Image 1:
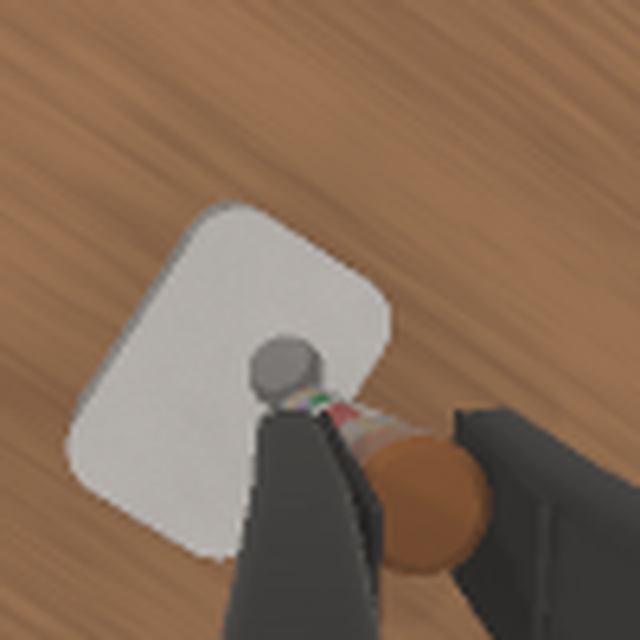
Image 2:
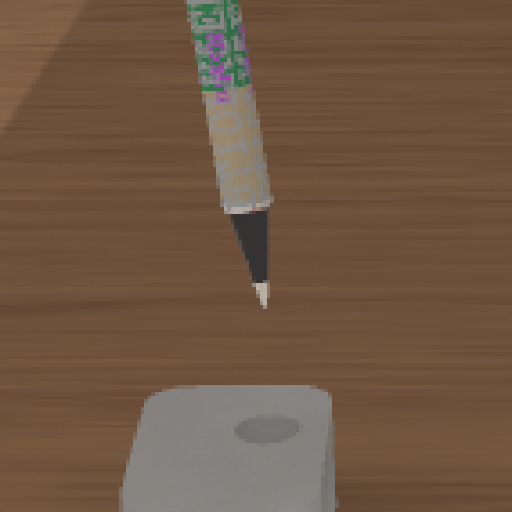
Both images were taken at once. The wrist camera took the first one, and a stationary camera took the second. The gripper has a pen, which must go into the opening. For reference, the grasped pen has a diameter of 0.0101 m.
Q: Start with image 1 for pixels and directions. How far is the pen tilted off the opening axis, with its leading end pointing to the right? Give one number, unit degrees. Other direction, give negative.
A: 3

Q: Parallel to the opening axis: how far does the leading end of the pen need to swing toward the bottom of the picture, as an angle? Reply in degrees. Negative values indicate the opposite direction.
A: -8

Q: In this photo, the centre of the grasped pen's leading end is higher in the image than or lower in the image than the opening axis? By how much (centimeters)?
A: Lower, 0.2 cm

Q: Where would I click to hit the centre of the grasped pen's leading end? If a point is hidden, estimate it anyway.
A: (304, 415)

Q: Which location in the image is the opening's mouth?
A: (286, 373)

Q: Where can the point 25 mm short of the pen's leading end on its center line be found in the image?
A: (315, 423)

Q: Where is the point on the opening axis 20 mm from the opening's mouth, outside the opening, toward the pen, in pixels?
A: (298, 393)

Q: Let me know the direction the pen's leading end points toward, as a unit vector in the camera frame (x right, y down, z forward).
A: [0.01, 0.02, 1.00]

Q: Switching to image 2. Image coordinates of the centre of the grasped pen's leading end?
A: (265, 305)

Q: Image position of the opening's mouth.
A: (267, 429)

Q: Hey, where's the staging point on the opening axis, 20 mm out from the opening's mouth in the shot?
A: (262, 340)

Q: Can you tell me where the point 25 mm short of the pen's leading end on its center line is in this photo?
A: (244, 188)

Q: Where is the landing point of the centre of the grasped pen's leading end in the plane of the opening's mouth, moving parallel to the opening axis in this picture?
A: (271, 432)

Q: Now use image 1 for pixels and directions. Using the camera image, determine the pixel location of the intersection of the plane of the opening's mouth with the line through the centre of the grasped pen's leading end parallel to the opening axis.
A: (286, 384)

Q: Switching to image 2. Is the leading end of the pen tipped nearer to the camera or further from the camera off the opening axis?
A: Nearer
